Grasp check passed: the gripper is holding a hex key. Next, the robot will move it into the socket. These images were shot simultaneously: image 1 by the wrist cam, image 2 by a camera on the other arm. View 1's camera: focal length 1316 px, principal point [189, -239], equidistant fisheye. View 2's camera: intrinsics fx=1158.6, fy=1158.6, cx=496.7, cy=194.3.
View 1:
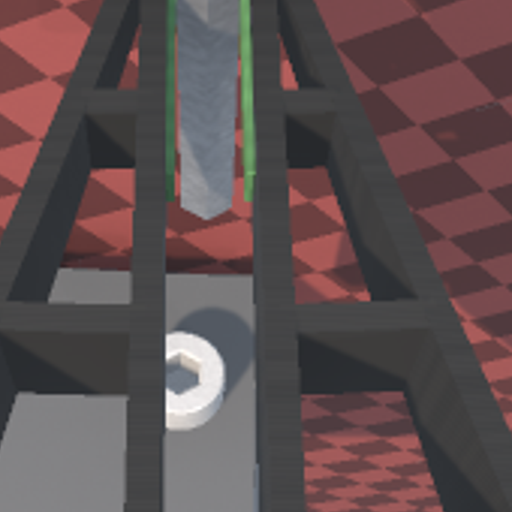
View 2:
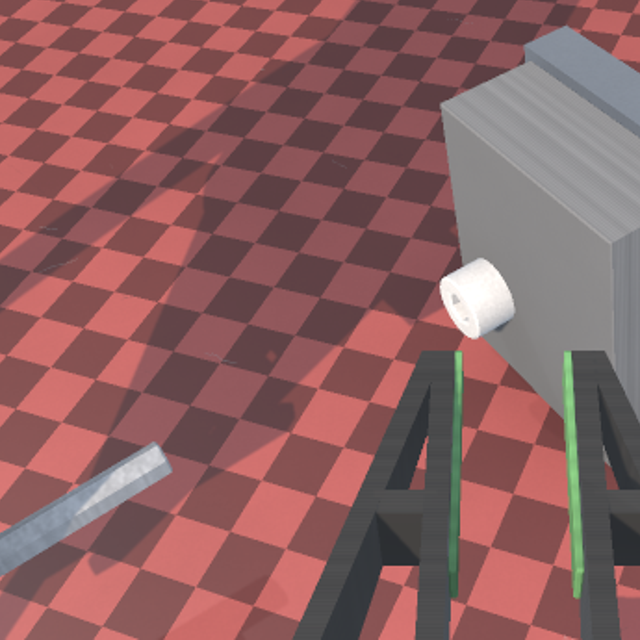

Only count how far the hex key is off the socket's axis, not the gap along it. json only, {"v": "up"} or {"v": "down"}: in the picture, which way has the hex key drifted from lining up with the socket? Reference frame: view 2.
{"v": "up"}
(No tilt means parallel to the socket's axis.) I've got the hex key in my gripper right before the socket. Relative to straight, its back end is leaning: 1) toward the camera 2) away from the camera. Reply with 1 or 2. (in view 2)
2
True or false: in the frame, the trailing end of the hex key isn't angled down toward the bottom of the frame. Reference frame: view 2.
False
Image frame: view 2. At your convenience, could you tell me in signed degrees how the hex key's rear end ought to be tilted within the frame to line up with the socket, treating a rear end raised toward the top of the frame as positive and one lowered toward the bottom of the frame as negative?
+2.1°
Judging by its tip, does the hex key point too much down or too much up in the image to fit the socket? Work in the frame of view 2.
up
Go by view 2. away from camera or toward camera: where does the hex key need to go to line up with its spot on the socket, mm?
toward camera, 2 mm
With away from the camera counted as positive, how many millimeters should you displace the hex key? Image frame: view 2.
-2 mm
